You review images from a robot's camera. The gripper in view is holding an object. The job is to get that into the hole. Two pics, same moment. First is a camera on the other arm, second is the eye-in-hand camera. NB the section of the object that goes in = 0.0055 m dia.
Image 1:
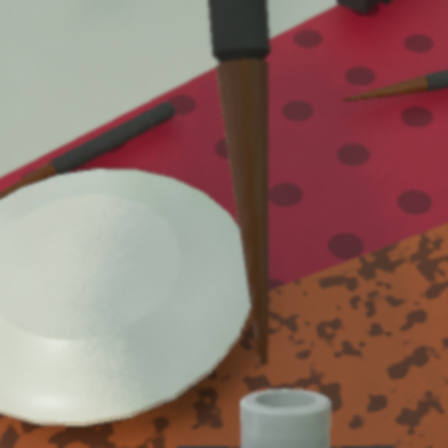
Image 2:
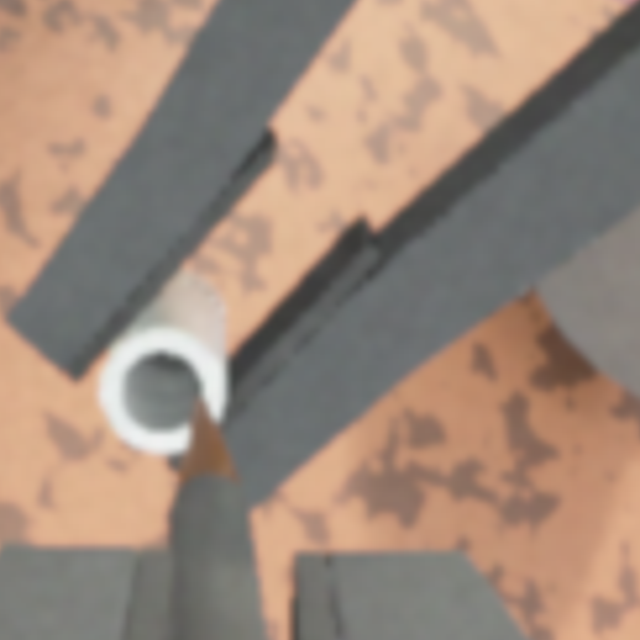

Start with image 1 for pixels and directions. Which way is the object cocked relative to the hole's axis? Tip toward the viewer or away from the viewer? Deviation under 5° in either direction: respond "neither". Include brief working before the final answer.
Tip at [263, 364]
30 mm back along its center line: [243, 79]
If it were straight, that would be at [261, 78]
The difference has a component of 0.7 px away from the viewer
At about 1.43 px/mm, that's 0.7 / 1.43 = 0.5 mm
Its back end leans asin(0.5 / 30) = 1° that way, so its tip points toward the viewer
Answer: neither
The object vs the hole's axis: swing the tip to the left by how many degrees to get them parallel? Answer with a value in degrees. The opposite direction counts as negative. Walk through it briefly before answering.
Tip at [263, 364]
30 mm back along its center line: [243, 79]
If it were straight, that would be at [261, 78]
The difference has a component of 18.7 px to the left
At about 9.63 px/mm, that's 18.7 / 9.63 = 1.9 mm
Its back end leans asin(1.9 / 30) = 4° that way, so its tip points to the right
Answer: 4
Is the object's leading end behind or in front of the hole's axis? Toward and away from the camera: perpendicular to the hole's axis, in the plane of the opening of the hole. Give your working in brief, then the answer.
Tip at [263, 364], hole at [285, 399]
Gap along the axis ≈ 4.9 mm
Pushed straight in, it lands at [263, 404]
Its miss has a component of 5.4 px toward the viewer
Scale that way ≈ 2.12 px/mm
Offset = 5.4 / 2.12 = 2.5 mm
Answer: In front
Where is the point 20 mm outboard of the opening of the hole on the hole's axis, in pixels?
[286, 228]
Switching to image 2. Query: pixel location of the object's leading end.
[201, 401]
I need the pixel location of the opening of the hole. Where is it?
[161, 392]
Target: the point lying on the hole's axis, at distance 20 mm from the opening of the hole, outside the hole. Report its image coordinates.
[151, 440]
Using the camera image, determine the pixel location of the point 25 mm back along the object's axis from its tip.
[207, 484]
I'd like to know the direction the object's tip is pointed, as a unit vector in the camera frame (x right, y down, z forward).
[0.01, -0.35, 0.93]
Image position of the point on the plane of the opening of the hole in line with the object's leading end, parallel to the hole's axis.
[202, 391]
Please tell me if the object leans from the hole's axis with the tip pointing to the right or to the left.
Left
